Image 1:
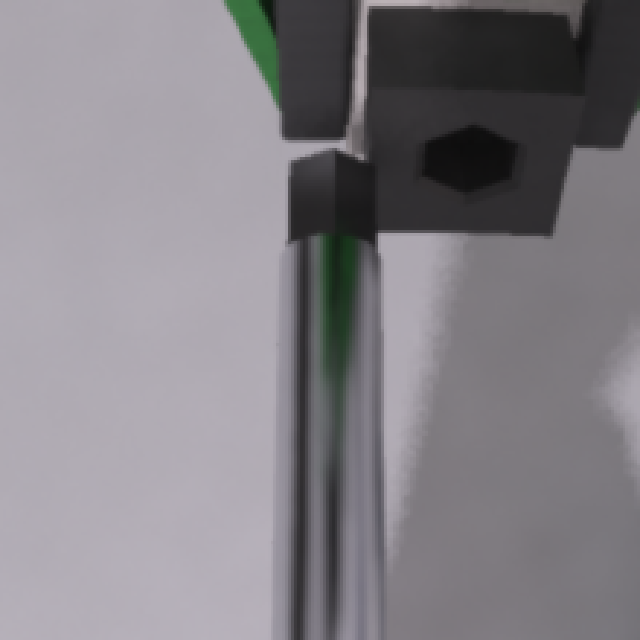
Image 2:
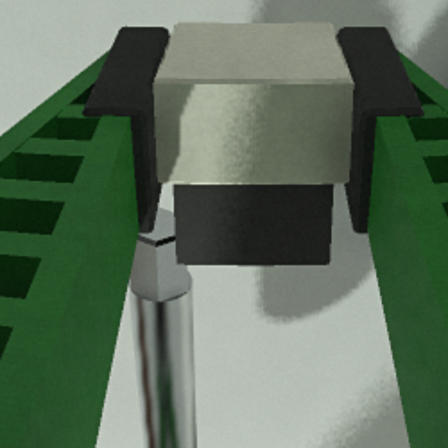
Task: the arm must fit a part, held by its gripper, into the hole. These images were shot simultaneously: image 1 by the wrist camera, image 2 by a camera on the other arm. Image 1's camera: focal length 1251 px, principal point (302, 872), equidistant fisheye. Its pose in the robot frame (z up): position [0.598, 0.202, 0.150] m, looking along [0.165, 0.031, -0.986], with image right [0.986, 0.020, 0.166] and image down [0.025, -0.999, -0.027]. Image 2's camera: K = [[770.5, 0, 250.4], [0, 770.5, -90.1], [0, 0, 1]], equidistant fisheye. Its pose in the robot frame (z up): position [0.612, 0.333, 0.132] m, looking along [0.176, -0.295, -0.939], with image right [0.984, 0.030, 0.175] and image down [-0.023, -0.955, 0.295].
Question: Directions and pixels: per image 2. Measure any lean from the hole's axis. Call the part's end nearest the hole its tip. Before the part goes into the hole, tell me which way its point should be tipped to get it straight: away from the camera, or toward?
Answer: Away

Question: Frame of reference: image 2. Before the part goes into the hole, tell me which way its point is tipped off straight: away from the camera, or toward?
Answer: Toward

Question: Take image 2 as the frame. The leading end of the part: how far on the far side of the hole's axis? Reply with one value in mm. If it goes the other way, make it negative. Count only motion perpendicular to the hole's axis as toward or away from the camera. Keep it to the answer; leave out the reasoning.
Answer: +1.5

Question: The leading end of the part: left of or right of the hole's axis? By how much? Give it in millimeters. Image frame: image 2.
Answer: 12.2 mm left

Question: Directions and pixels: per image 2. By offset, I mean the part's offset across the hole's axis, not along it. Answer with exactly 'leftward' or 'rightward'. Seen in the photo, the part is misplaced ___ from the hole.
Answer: leftward
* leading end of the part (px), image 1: (331, 173)
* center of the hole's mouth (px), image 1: (469, 166)
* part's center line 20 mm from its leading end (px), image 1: (330, 361)
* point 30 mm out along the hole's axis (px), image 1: (497, 443)
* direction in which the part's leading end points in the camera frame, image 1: [0.01, -0.99, 0.10]
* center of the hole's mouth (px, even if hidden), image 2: (253, 224)
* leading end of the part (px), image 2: (157, 223)
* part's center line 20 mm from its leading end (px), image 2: (163, 331)
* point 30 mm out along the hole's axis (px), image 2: (253, 392)
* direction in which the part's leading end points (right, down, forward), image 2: [0.02, -0.97, -0.23]
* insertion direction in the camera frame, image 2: [0.00, -0.99, -0.13]
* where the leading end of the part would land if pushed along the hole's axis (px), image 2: (157, 220)
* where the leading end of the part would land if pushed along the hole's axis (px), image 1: (330, 169)
